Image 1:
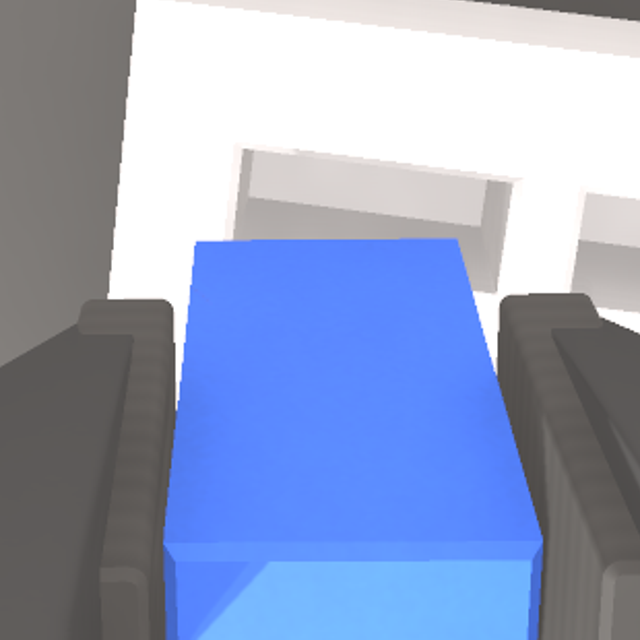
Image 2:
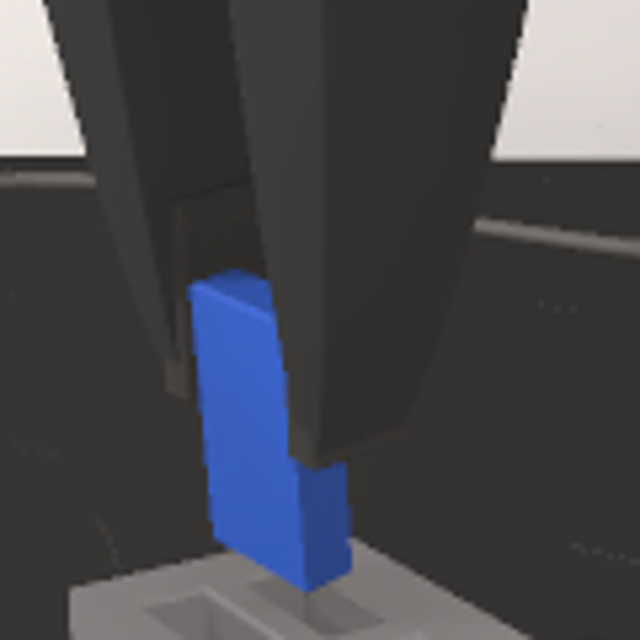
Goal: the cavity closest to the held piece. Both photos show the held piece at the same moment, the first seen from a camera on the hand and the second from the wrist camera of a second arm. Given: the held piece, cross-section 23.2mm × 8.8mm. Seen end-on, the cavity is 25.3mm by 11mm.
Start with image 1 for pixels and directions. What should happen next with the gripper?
Tilt the held piece's back end 4.3° to the left and 7.5° nearer to the camera, pivoting on its leading end. Turn it 6.7° clockwise, as seen from its back end. Move the held piece 4 mm to the right and 3 mm nearer to the camera. Then push it straight in.
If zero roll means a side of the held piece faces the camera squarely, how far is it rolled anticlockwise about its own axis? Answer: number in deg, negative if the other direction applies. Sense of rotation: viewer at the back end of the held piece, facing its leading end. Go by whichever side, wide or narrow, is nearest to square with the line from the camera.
-4.4
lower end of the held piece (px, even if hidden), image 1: (325, 279)
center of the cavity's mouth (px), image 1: (369, 224)
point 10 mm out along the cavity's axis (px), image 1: (369, 259)
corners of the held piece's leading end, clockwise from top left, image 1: (204, 244), (446, 242), (444, 314), (206, 316)
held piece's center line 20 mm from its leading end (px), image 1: (335, 402)
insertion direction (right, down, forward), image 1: [0.08, -0.19, 0.98]
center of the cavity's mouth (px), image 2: (315, 599)
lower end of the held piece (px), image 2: (281, 558)
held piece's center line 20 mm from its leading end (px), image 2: (272, 440)
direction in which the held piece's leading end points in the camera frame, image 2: [0.06, 0.91, 0.41]
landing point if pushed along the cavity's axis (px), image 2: (282, 596)
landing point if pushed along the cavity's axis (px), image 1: (327, 257)
